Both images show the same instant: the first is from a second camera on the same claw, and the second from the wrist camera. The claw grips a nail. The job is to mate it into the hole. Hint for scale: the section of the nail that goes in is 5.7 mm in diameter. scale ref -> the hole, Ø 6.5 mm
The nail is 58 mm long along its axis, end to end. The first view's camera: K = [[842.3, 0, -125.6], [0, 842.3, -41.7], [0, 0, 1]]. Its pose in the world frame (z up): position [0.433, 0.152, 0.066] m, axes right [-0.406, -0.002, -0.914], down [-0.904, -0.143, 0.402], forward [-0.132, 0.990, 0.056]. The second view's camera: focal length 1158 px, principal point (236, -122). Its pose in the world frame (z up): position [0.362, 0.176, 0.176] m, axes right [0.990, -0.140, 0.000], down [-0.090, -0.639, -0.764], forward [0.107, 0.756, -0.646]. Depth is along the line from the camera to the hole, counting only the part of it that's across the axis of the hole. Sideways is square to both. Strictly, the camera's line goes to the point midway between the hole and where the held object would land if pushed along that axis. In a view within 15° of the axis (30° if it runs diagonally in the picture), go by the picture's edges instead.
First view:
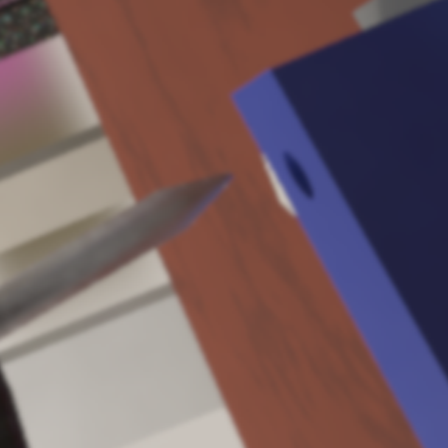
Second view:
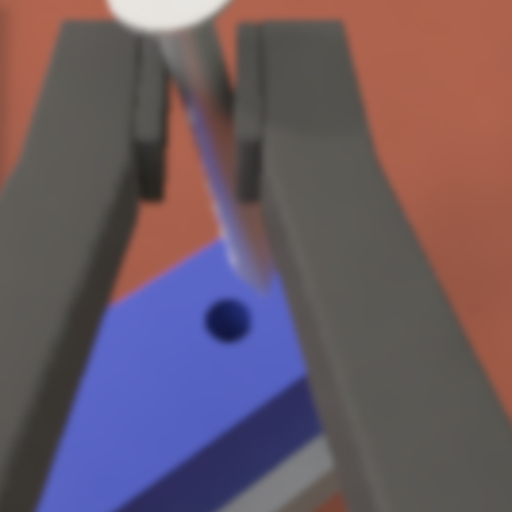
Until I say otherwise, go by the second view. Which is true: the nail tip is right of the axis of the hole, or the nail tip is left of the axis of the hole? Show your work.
Tip at (265, 295), hole at (228, 320)
Gap along the axis ≈ 8.1 mm
Pushed straight in, it lands at (264, 328)
Its miss has a component of 36.4 px right
Scale that way ≈ 7.66 px/mm
Offset = 36.4 / 7.66 = 4.8 mm
=> right
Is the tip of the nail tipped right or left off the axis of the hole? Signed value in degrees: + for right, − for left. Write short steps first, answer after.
Tip at (265, 295)
50 mm back along its center line: (189, 34)
If it were straight, that would be at (274, 26)
The difference has a component of 85.0 px left
At about 10.23 px/mm, that's 85.0 / 10.23 = 8.3 mm
Its tail end leans asin(8.3 / 50) = 10° that way, so its tip points right
=> 10
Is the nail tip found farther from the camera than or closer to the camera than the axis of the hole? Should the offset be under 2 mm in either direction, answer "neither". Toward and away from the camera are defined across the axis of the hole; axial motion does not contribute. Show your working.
The second view: tip at (265, 295), hole at (228, 320)
The first view: tip at (231, 174), hole at (298, 175)
Let g be the gap along the axis, d the offset away from the second view's camera, and s the offset to the right in the second view
s ≈ 4.7 mm
In the second view it looks 2.9 mm out along the axis: 0.48 g + 0.88 d - 0.03 s = 2.9
In the first view it looks 6.9 mm out along the axis: 0.97 g + 0.2 d - 0.17 s = 6.9
Solving: g = 8.1 mm, d = -1.0 mm
=> neither
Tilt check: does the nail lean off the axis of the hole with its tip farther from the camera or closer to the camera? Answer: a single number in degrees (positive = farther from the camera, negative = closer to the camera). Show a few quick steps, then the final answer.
If it were straight, the nail would be seen about 30° from end-on
It's seen about 30° from end-on
Its tail end leans 30 - 30 = 0°
=> 0
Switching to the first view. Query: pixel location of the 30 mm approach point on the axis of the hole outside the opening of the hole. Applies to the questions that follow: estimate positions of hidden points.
(79, 265)
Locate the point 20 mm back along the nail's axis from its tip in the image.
(94, 256)
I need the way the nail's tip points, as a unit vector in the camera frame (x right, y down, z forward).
[0.83, -0.54, -0.09]
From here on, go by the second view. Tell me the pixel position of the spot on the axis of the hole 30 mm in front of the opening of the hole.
(227, 185)
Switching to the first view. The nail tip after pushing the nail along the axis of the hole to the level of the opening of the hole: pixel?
(292, 148)
